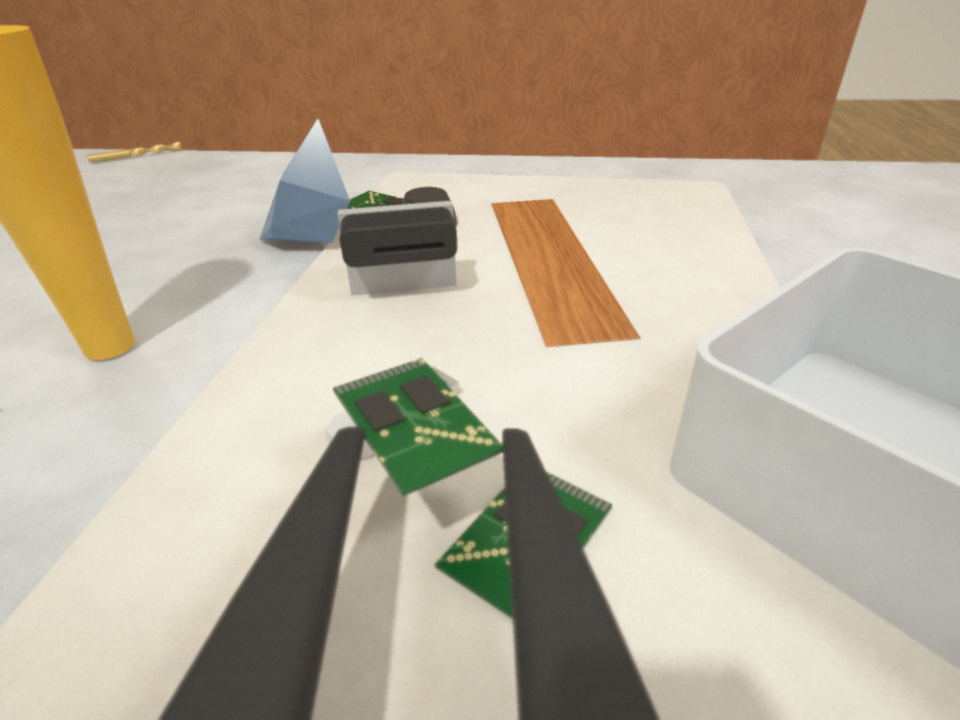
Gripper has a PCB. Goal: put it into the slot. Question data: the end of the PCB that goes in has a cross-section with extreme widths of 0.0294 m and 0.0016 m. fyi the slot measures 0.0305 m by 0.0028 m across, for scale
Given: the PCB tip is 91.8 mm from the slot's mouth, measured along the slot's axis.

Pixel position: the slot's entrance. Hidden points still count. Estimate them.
x=409, y=248

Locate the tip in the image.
x=378, y=373

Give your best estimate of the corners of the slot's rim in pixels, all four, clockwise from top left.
x=373, y=248, x=444, y=242, x=444, y=247, x=374, y=254

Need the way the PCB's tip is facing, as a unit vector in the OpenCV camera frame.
[-0.53, -0.51, 0.68]

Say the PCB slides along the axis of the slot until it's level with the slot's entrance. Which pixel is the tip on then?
x=374, y=246

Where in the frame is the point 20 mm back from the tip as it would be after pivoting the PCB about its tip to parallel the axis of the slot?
x=380, y=416

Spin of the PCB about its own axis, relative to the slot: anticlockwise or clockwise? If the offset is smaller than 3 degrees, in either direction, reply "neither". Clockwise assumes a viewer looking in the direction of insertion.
neither

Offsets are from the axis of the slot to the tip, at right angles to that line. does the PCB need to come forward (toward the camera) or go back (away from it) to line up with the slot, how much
back, 2 mm

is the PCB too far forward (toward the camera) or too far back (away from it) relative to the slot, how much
too far forward, 2 mm

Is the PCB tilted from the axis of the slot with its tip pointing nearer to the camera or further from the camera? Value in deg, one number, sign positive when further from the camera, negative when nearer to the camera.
-1

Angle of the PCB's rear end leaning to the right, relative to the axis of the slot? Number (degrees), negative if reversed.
23

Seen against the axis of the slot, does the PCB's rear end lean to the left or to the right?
Right
